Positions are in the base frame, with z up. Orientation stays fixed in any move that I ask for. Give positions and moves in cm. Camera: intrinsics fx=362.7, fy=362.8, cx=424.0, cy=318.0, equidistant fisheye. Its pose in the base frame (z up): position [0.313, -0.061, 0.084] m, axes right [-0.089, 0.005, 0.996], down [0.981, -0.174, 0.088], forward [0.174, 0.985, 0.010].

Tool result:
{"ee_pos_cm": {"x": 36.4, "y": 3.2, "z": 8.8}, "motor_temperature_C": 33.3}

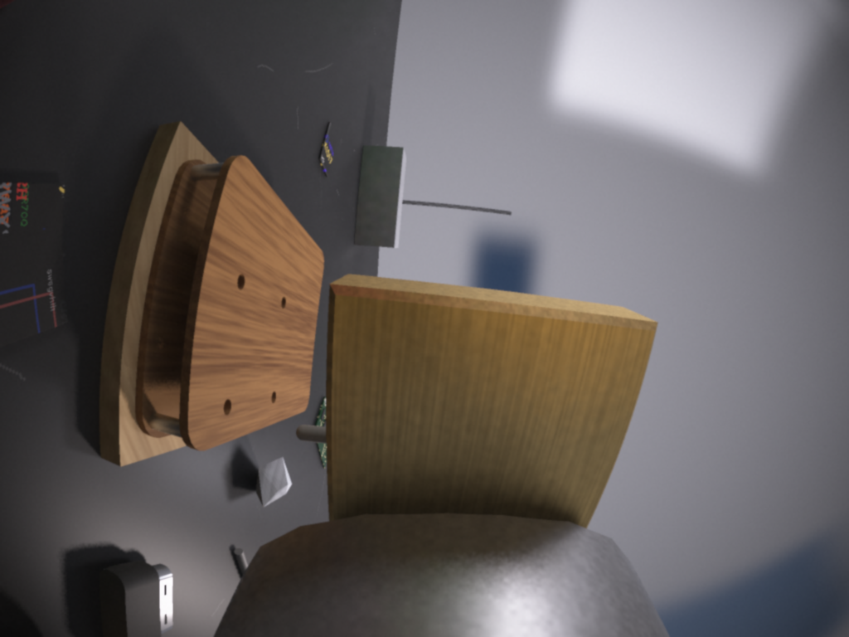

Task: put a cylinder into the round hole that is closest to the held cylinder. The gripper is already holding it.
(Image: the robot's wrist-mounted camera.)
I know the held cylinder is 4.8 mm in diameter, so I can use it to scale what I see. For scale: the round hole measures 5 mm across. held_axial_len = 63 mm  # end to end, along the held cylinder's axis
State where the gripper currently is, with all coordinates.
{"x": 36.4, "y": 3.2, "z": 8.8}
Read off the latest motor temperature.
33.3 C
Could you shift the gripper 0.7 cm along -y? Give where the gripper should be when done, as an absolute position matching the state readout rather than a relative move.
{"x": 36.4, "y": 2.5, "z": 8.8}
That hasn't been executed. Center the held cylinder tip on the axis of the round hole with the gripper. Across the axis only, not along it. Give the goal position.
{"x": 36.0, "y": 3.2, "z": 8.8}
